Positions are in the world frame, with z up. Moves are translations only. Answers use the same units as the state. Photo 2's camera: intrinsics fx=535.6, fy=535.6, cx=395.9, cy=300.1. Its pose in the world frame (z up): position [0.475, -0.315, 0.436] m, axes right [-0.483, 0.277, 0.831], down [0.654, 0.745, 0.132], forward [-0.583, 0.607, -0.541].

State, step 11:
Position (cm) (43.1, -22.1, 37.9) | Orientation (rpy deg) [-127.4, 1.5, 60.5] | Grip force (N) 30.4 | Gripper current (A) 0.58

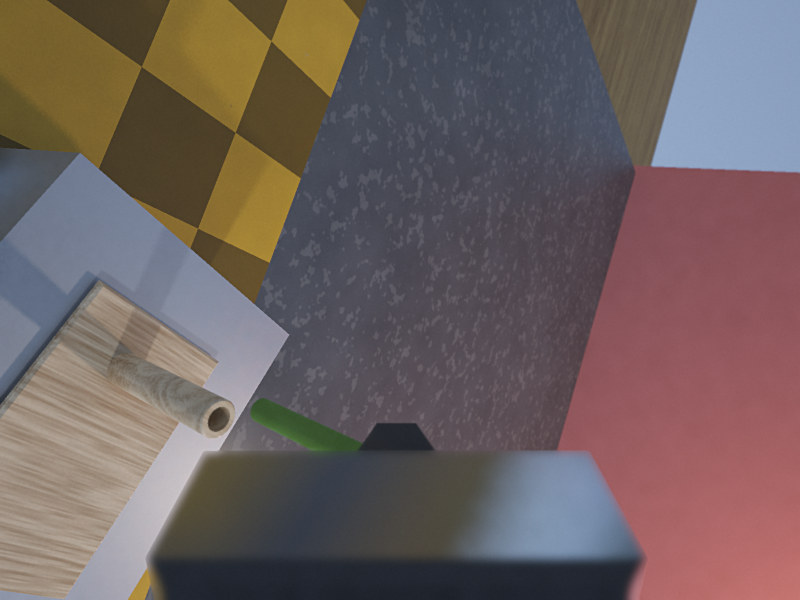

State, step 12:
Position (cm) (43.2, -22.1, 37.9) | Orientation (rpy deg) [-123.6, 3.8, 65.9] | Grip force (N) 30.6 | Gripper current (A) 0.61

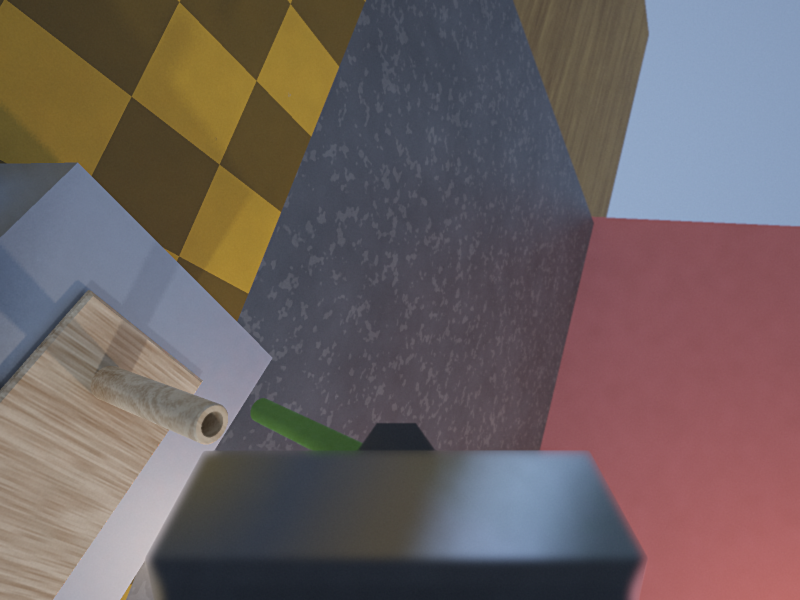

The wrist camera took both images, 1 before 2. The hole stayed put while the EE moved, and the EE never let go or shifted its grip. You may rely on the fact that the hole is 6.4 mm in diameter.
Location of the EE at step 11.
(43.1, -22.1, 37.9)
